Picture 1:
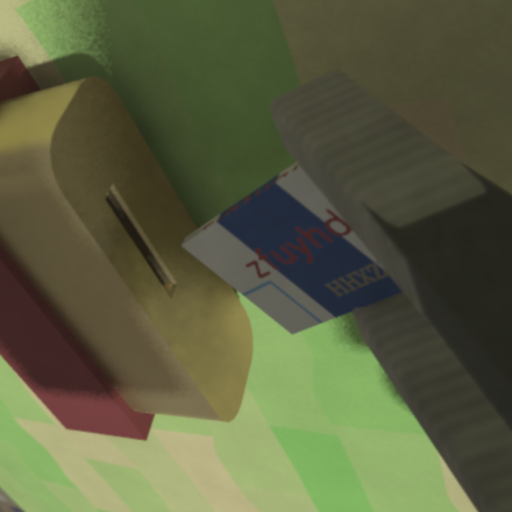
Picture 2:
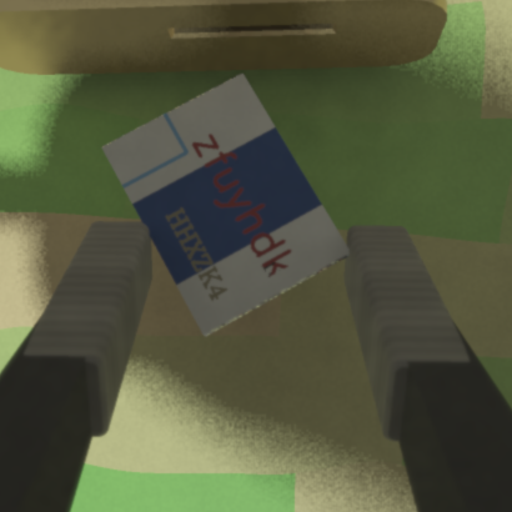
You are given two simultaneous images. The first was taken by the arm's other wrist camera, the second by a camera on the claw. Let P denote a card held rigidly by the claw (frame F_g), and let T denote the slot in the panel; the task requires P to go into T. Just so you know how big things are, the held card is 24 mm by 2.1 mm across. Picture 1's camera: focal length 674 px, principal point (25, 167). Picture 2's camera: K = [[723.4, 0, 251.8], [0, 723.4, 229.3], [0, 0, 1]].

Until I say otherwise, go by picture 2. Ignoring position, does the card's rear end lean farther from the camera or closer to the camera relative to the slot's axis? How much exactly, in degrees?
6 degrees closer
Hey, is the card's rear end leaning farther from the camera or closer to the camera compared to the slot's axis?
closer
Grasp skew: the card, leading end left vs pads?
yes
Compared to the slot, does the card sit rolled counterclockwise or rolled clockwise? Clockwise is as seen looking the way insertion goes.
clockwise
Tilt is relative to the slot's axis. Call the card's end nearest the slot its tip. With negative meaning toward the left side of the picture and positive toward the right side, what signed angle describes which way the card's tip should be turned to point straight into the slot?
+29°
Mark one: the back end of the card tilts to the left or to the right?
right
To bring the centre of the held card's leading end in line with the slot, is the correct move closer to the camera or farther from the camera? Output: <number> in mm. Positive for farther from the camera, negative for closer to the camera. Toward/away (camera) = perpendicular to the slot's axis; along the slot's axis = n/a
-1.8
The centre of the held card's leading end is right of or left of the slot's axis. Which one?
left
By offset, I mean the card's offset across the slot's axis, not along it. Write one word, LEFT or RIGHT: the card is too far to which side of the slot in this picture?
LEFT
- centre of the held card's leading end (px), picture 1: (237, 286)
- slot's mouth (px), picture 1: (143, 243)
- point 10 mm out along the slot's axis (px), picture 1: (195, 240)
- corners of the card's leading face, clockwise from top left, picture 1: (184, 237), (294, 325), (291, 335), (180, 246)
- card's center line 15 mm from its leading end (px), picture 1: (300, 253)
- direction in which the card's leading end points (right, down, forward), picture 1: [-0.38, 0.47, 0.80]
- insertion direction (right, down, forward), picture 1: [-0.75, 0.14, 0.65]
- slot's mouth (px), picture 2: (251, 31)
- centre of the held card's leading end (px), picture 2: (173, 111)
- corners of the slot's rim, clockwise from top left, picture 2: (170, 29), (332, 25), (332, 32), (174, 36)
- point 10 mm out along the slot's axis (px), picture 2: (251, 94)
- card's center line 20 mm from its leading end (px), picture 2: (237, 223)
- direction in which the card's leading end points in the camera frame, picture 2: [-0.49, -0.85, 0.20]
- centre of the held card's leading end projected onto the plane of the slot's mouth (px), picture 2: (175, 33)
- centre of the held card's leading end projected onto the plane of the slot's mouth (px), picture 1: (172, 287)
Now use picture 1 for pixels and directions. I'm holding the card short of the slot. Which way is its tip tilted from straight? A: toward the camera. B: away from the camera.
B
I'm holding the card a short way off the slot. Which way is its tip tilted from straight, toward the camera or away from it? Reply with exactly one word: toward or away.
away
